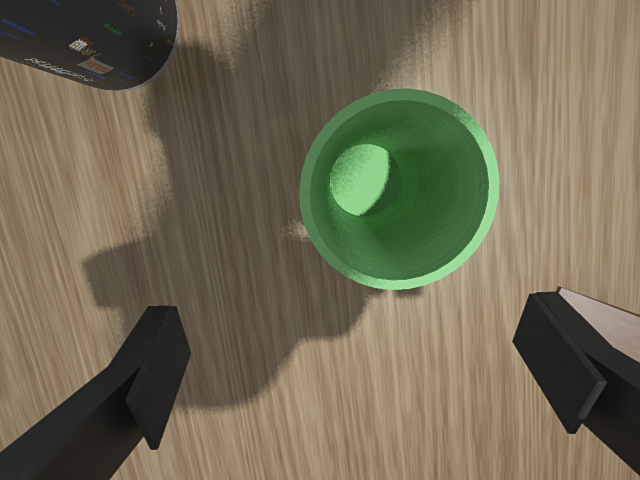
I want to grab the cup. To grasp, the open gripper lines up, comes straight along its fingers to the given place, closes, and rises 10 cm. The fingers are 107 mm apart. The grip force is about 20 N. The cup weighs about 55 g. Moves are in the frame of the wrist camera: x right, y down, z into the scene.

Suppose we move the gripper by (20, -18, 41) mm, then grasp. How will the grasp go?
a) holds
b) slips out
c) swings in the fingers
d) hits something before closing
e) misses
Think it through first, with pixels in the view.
Open fingertips: (265, 264) and (514, 255)
Their height above the table: 64 mm
Way in: clear.
The fingers overlap it by 26 mm from their tips.
They meet a corner or a slope.
That's too steep for friction to hold.
Answer: b

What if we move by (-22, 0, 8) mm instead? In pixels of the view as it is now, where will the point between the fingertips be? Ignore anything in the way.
(286, 318)

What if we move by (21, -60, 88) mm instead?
(376, 179)

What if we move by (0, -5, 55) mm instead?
(342, 285)

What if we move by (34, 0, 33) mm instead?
(429, 305)
